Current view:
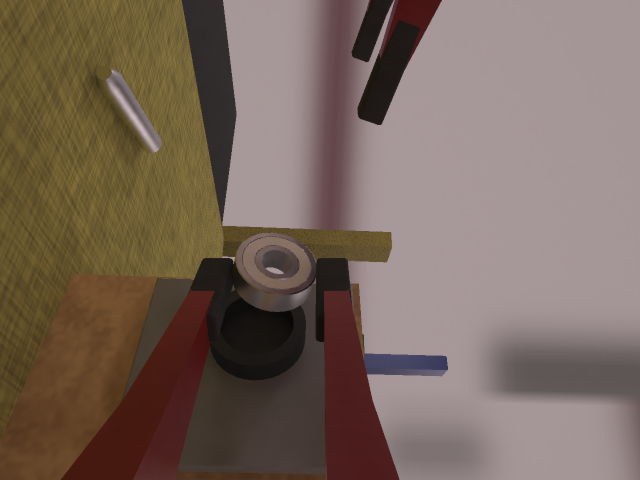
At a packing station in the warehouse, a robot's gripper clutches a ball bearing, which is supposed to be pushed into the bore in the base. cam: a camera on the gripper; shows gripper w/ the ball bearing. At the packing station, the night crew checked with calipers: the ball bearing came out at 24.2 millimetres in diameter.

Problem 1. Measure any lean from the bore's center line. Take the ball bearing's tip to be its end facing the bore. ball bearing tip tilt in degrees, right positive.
-11
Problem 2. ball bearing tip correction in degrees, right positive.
11
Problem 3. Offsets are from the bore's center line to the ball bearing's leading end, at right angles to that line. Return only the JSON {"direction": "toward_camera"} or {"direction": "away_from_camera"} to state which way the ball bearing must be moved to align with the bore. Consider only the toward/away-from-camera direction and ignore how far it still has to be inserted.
{"direction": "away_from_camera"}
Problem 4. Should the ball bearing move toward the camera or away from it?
away
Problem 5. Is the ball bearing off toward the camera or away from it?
toward
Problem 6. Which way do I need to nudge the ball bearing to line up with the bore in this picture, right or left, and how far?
Left, 5 mm
